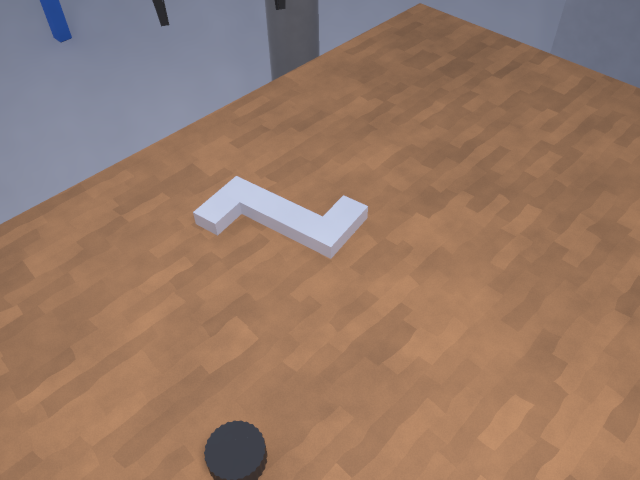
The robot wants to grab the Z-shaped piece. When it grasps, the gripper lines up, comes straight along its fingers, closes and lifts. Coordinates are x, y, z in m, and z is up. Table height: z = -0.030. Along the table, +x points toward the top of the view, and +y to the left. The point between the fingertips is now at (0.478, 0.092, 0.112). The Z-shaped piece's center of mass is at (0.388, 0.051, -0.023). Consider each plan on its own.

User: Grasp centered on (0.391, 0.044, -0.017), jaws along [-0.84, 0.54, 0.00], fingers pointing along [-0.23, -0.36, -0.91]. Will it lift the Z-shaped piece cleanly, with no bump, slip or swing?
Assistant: Yes

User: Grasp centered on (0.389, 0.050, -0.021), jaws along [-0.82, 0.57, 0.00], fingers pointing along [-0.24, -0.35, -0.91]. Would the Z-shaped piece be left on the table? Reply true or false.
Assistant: false

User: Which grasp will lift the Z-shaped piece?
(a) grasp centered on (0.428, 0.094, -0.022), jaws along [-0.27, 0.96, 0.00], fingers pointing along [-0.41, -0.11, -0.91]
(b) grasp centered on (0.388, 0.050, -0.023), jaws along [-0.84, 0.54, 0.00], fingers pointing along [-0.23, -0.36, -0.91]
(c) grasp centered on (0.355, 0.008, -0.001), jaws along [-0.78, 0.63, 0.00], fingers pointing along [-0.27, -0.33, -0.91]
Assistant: (b)

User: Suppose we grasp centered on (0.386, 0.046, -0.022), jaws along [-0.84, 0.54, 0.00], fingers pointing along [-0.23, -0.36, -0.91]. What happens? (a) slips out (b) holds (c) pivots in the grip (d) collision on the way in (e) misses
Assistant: b
